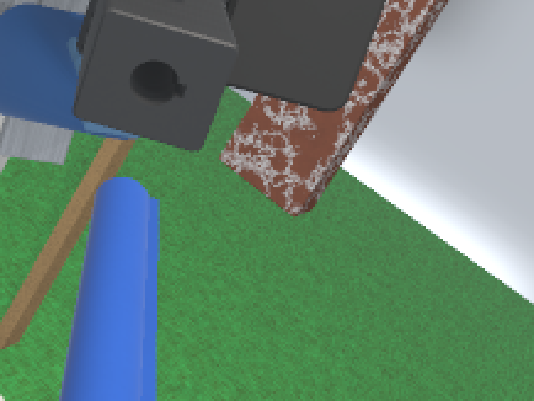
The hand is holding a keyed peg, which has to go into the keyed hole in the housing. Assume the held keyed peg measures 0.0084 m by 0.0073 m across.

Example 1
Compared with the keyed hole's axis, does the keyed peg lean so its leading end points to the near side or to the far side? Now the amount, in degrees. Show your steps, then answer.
If it were straight, the keyed peg would be seen about 32° from end-on
It's seen about 29° from end-on
Its tail end leans 32 - 29 = 3° to the near side, so its leading end points to the far side
So: 3 deg to the far side

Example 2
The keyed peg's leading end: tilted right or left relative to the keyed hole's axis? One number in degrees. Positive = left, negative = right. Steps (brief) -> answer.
Leading end at (122, 200)
30 mm back along its center line: (105, 355)
If it were straight, that would be at (115, 372)
The difference has a component of 10.2 px left
At about 10.46 px/mm, that's 10.2 / 10.46 = 1.0 mm
Its tail end leans asin(1.0 / 30) = 2° that way, so its leading end points right
So: -2

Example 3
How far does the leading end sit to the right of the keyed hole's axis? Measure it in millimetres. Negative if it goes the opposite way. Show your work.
Leading end at (122, 200), keyed hole at (154, 83)
Gap along the axis ≈ 24.1 mm
Pushed straight in, it lands at (125, 117)
Its miss has a component of 29.0 px left
Scale that way ≈ 6.31 px/mm
Offset = 29.0 / 6.31 = 4.6 mm
So: -4.6

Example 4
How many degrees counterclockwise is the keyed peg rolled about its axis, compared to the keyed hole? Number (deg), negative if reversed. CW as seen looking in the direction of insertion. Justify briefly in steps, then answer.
Across its leading end, its midline runs from (90, 197) to (154, 203)
Matched to the keyed hole, that would run from (91, 190) to (152, 210)
So it's rolled about 13° counterclockwise
So: 13

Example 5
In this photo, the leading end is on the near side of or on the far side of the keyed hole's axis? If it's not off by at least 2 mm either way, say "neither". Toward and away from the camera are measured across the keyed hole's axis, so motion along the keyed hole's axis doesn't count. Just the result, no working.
far side

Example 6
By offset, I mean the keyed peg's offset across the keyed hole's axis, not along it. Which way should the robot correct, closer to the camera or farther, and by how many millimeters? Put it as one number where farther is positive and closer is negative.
-6.0 mm
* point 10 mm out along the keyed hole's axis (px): (155, 111)
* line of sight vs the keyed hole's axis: 24 deg
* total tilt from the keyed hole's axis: 4 deg
